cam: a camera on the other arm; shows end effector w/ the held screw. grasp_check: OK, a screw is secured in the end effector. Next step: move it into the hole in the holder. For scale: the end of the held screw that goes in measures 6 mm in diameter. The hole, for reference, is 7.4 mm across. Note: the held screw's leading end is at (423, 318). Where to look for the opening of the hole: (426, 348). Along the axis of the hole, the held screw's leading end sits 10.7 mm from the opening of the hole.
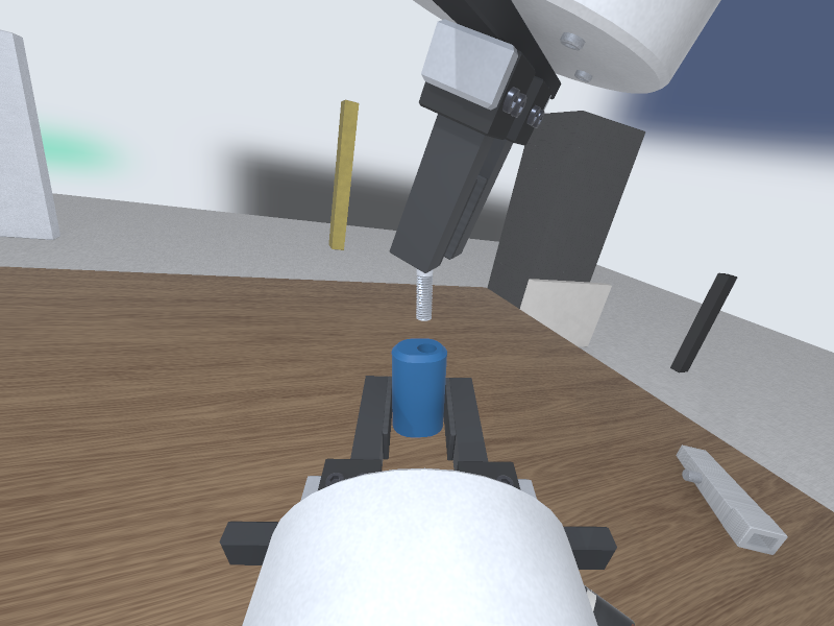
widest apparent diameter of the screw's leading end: 15 px
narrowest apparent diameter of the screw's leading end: 6 px
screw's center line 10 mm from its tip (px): (424, 292)
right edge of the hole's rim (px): (436, 348)
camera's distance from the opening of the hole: 13.7 cm
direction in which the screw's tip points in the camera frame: [-0.01, 0.93, 0.38]
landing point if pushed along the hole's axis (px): (423, 343)
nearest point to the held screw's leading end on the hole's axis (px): (427, 322)
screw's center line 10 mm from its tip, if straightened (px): (424, 292)
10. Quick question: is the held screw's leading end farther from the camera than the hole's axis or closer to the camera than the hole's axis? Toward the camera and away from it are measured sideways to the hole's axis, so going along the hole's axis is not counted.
farther
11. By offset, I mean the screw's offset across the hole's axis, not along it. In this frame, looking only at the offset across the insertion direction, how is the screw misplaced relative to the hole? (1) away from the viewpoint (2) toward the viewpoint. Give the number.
1
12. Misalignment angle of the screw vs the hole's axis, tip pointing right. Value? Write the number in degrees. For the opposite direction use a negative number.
0.5
